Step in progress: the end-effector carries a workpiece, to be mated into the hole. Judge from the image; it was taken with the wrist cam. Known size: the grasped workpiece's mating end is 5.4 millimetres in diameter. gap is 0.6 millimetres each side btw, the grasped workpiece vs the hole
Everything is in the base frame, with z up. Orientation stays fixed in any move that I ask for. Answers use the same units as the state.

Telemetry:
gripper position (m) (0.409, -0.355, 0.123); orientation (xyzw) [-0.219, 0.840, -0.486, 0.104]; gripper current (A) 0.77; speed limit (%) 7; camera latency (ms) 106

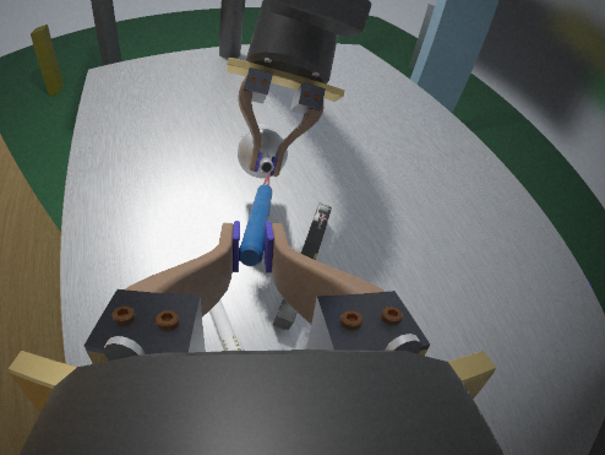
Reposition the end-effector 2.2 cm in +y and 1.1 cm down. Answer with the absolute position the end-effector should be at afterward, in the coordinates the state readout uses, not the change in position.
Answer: (0.409, -0.333, 0.112)

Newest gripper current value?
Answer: 0.77 A
